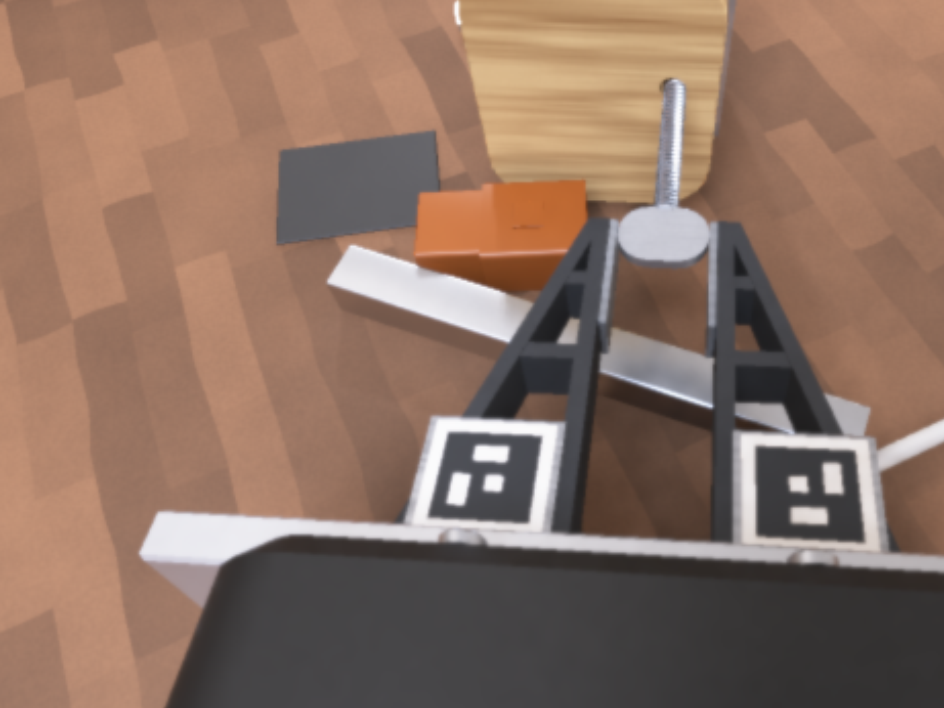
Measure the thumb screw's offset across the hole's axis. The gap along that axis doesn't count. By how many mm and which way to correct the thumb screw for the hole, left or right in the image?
0.6 mm left
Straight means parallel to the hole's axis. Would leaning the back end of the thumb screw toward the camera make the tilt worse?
No
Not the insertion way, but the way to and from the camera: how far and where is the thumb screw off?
2.6 mm too close to the camera
